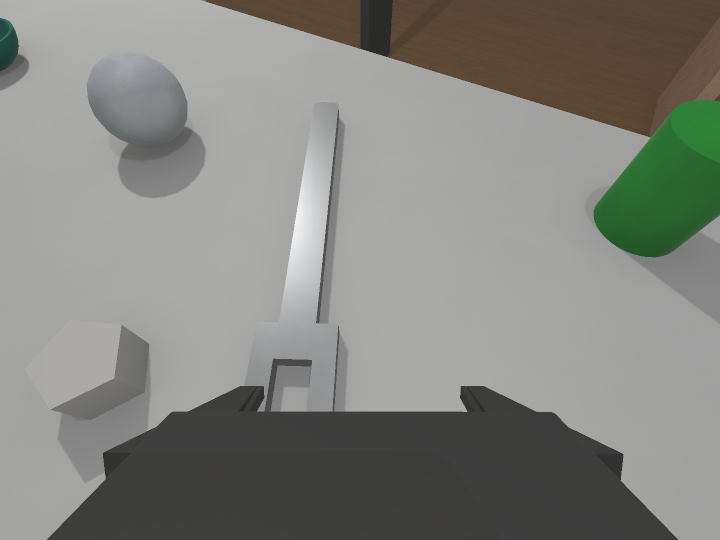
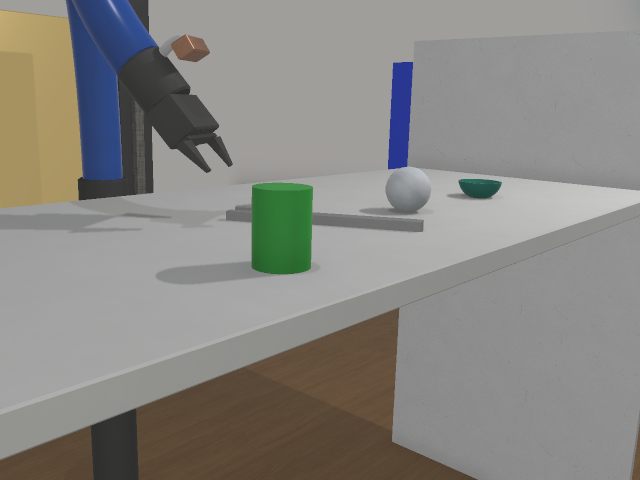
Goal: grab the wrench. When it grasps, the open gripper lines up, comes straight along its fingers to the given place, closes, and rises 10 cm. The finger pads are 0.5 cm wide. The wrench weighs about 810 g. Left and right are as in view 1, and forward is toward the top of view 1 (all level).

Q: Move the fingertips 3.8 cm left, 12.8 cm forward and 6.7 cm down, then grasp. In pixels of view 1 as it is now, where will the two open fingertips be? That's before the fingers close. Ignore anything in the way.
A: [258, 235] and [363, 235]

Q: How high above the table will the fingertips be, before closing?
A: 1.0 cm

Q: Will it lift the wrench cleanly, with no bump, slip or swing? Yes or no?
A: Yes
